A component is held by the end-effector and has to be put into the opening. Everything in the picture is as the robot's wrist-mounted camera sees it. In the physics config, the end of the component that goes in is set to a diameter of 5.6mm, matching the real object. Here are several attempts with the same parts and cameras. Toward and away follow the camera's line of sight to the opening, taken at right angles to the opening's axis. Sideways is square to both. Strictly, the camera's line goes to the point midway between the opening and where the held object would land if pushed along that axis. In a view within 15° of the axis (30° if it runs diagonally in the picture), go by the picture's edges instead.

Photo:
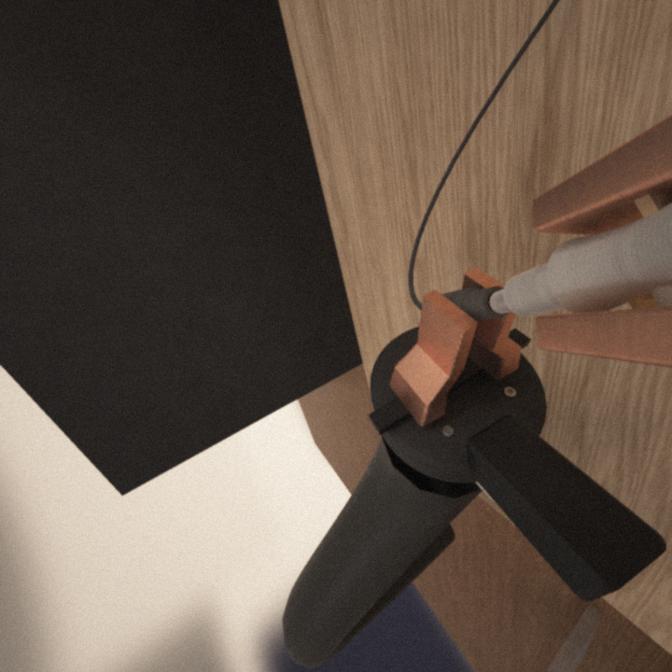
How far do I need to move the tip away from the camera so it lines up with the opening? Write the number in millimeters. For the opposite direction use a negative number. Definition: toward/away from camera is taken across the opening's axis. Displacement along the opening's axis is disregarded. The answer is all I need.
10
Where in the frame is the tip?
[500, 302]
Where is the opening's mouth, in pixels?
[497, 301]
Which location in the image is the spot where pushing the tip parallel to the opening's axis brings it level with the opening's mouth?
[468, 307]

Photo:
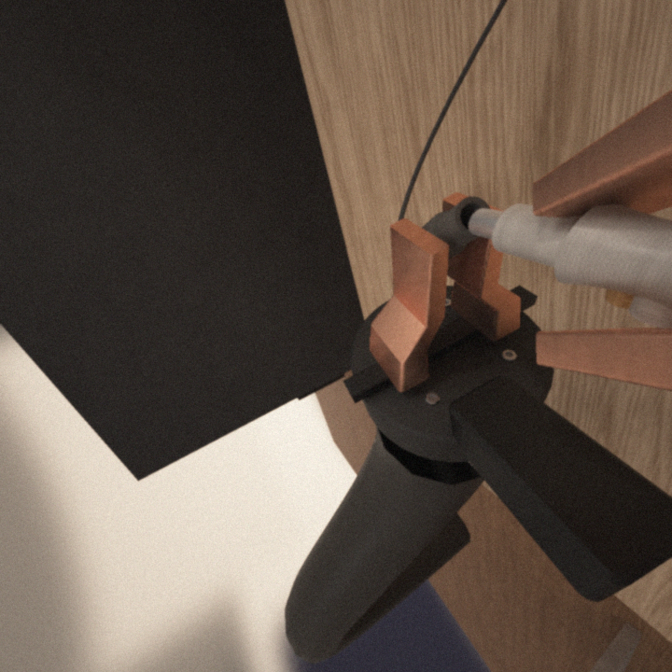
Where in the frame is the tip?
[478, 221]
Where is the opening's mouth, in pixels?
[473, 216]
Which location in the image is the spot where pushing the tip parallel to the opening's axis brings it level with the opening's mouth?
[473, 224]

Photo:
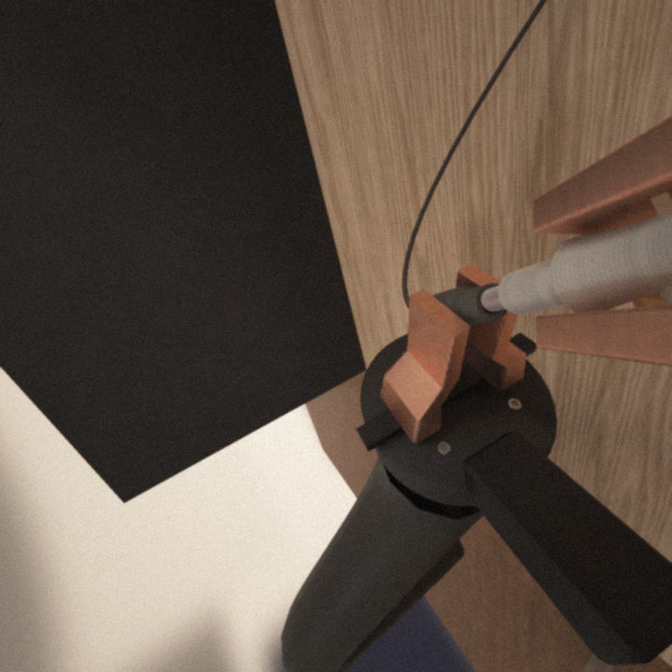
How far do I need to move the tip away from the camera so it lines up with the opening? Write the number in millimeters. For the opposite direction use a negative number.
2
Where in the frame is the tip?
[491, 300]
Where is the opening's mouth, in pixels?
[493, 301]
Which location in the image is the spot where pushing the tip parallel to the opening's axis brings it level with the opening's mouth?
[486, 300]

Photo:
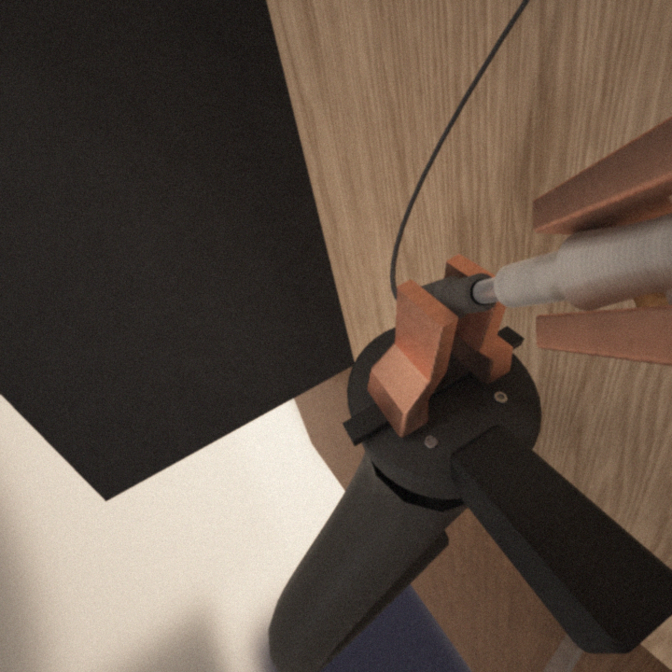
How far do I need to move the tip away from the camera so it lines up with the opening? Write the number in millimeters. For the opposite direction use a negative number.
0
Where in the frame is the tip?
[482, 292]
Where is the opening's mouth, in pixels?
[482, 292]
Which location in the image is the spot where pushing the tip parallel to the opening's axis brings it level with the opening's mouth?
[482, 292]

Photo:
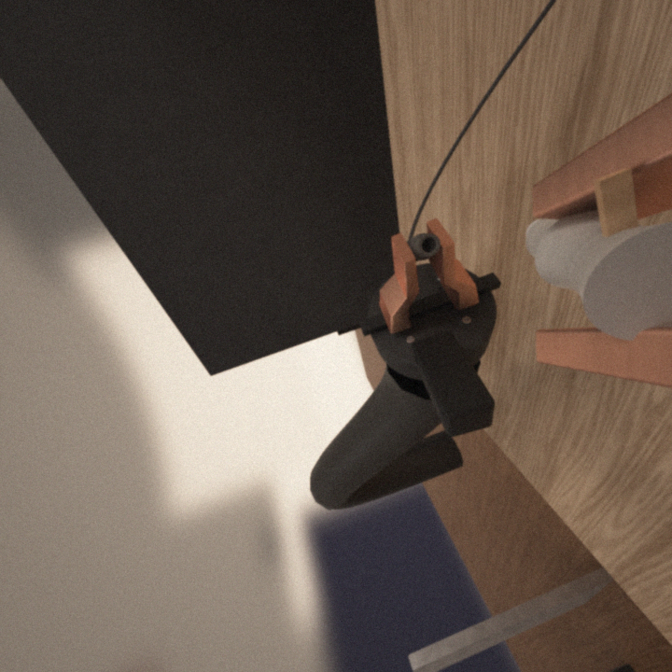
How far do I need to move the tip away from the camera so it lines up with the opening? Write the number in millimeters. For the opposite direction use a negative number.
-9
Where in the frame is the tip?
[539, 231]
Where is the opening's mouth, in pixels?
[429, 244]
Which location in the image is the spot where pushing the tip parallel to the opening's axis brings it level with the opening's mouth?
[451, 249]

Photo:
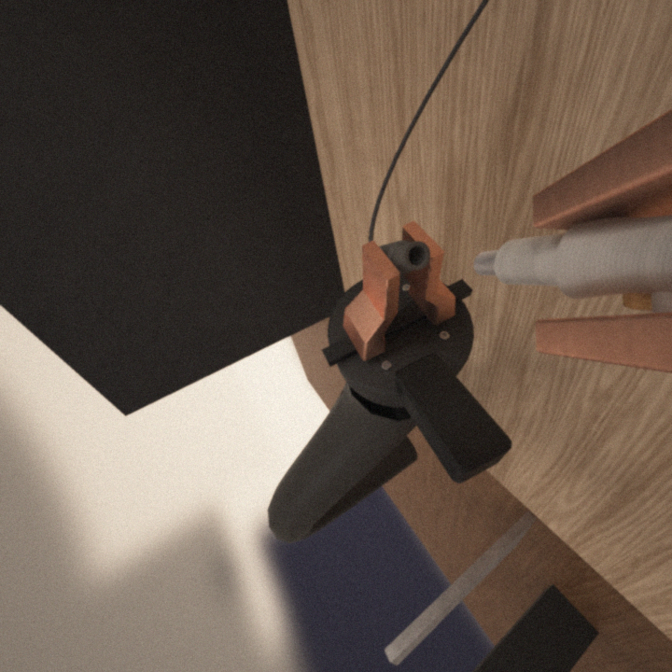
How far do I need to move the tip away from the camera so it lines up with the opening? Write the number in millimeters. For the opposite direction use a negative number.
-2
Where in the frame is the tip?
[483, 263]
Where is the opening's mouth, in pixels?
[417, 255]
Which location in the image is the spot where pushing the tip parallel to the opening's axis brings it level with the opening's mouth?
[423, 266]

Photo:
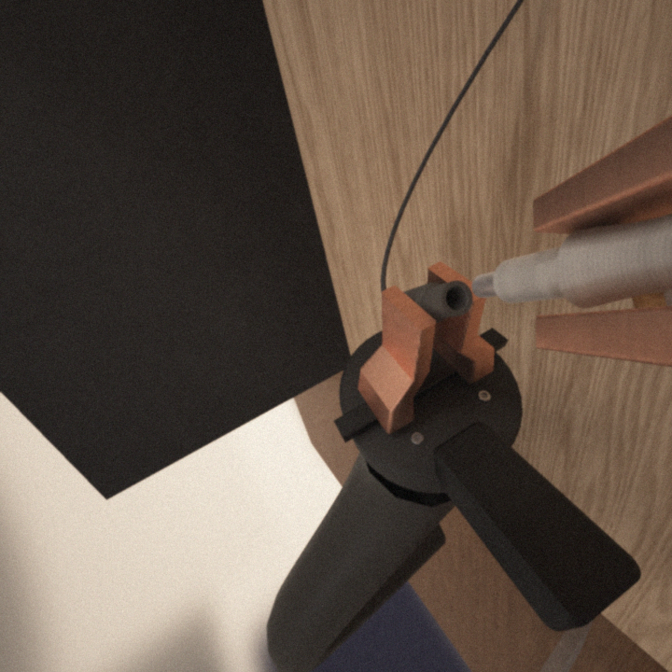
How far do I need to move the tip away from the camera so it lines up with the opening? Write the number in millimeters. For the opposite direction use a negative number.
-2
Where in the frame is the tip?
[481, 286]
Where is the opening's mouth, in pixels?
[457, 298]
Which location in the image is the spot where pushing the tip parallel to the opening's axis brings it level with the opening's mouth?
[463, 290]

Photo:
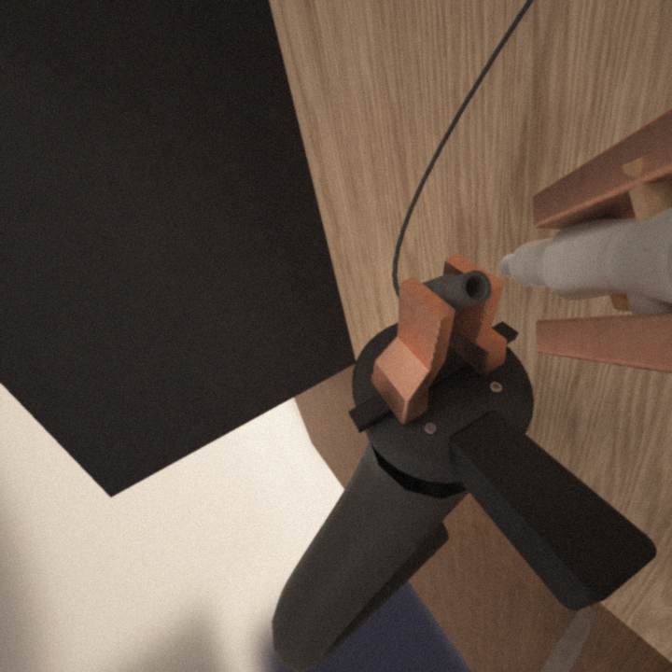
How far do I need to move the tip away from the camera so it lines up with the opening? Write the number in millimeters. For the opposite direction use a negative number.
-3
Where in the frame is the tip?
[511, 265]
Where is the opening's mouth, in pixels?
[476, 287]
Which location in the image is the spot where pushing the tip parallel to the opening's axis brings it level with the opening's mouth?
[484, 273]
